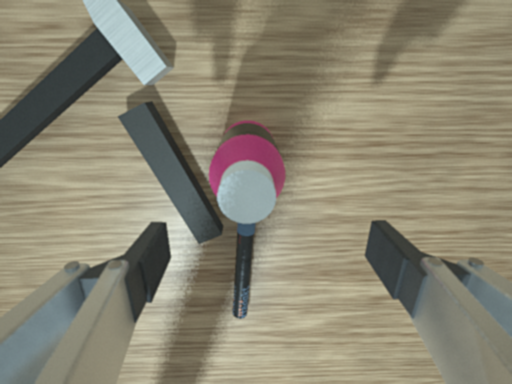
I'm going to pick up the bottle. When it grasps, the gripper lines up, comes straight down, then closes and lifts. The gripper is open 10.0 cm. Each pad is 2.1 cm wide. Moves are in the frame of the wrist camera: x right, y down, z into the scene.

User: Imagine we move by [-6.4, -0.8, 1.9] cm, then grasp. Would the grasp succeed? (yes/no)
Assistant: no

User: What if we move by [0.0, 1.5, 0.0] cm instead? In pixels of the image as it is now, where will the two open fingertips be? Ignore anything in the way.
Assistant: [169, 270] and [367, 268]

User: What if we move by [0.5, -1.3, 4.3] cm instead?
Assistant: [198, 208] and [347, 207]

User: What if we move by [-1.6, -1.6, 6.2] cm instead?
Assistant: [175, 202] and [310, 202]

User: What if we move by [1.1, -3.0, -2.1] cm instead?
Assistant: [179, 176] and [412, 176]

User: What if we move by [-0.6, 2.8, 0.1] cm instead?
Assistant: [158, 294] and [354, 291]

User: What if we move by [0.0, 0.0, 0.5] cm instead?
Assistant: [172, 238] and [363, 237]

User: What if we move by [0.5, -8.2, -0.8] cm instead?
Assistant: [174, 68] and [384, 70]
